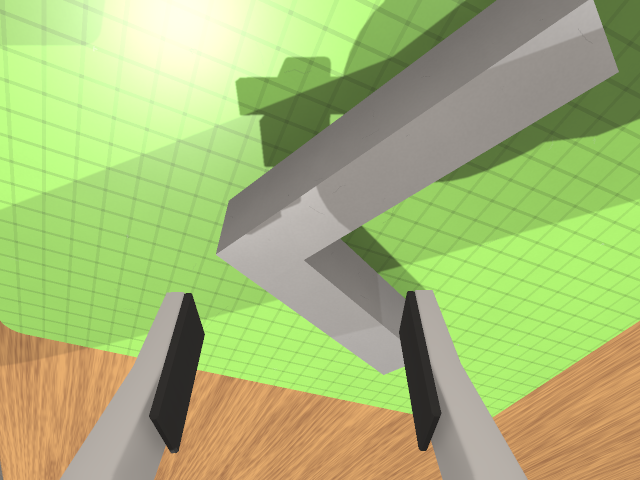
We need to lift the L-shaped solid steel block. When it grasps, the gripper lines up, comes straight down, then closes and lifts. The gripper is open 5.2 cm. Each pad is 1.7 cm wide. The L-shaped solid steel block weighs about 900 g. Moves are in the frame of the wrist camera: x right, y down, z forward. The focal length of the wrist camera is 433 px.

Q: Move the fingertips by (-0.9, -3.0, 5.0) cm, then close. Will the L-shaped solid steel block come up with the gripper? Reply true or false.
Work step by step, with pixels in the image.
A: Open fingertips: (212, 211) and (352, 210)
Their height above the table: 0.4 cm
Way in: clear.
The fingers overlap it by 2.5 cm from their tips.
Width at the pads: 3.9 cm
Once gripped, the pads press on it about 20° from head-on.
Weight: about 900 g
Center of mass: (364, 219), 3.0 cm horizontally from the middle of where it's gripped
The pads can hold that.
Answer: true
